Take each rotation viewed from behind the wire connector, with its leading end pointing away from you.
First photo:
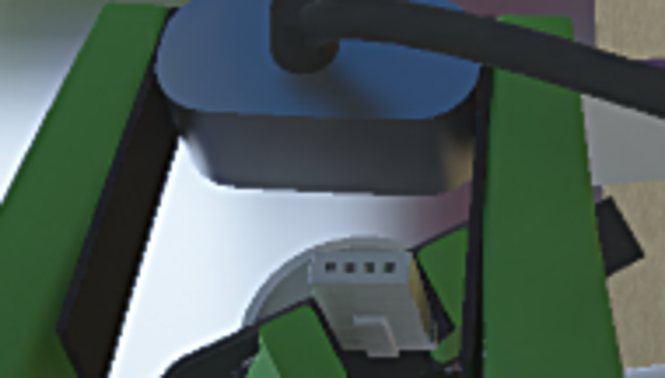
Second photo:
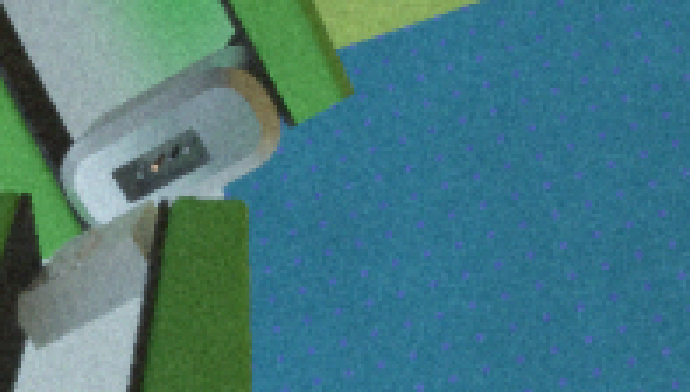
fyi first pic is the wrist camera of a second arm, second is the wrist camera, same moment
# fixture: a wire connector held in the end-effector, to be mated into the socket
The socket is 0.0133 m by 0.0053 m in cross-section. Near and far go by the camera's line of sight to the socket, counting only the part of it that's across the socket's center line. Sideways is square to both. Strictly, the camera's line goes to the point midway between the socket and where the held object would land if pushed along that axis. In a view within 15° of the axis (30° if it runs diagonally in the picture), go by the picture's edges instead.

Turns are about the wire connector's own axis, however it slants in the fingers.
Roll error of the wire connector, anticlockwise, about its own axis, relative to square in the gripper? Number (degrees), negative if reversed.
31
